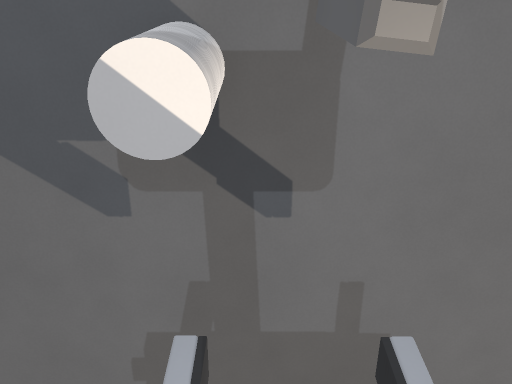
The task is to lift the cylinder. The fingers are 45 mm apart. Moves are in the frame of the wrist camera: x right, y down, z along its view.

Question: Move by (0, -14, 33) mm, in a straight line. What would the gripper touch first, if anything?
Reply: Nothing
